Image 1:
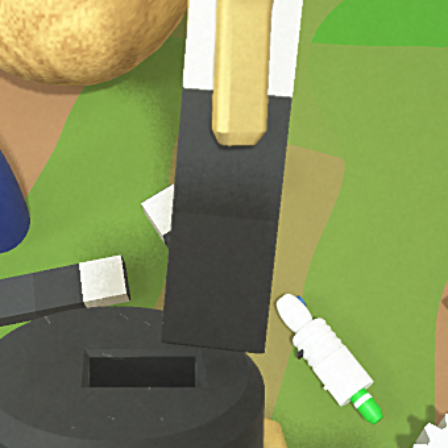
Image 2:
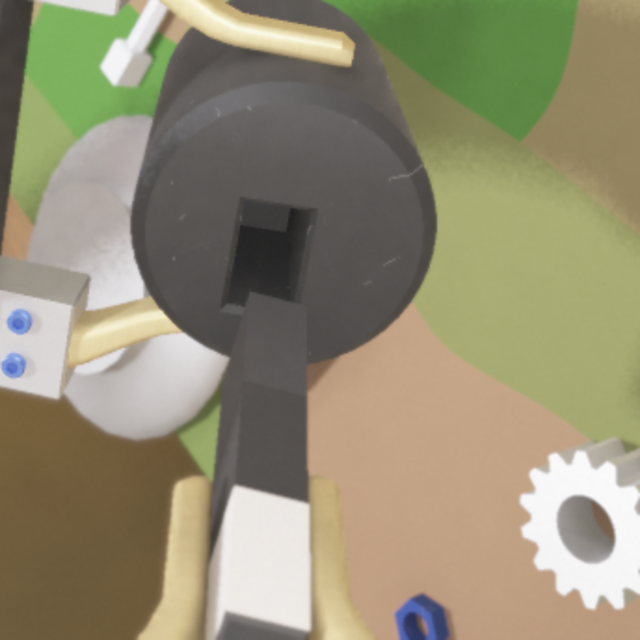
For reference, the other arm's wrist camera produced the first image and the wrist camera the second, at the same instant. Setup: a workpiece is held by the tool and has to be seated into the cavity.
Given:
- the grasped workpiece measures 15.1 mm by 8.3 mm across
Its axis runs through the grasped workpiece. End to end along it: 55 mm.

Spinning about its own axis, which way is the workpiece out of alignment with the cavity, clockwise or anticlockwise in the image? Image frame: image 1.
It's out clockwise.
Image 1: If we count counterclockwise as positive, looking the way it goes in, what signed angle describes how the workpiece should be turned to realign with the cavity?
5°
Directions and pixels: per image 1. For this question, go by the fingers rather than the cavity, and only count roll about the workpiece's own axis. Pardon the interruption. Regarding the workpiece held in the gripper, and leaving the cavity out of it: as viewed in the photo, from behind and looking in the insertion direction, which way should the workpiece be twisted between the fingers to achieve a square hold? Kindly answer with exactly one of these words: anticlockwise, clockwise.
anticlockwise
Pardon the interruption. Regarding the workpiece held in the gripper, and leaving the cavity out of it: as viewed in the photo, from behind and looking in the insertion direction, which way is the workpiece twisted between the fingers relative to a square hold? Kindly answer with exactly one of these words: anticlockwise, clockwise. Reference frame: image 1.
clockwise
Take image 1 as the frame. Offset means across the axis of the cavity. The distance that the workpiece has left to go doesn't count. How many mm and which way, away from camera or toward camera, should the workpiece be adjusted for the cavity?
1.9 mm toward the camera.
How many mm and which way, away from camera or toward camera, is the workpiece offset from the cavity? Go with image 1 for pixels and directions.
1.9 mm away from the camera.
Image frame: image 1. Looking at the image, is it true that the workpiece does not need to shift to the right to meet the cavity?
Yes
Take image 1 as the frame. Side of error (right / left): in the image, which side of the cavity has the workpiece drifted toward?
Right
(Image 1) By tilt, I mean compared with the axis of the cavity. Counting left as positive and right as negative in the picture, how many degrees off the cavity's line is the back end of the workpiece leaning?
-4°
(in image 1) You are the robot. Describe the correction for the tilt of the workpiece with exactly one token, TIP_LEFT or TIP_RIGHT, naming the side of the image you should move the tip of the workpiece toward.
TIP_RIGHT
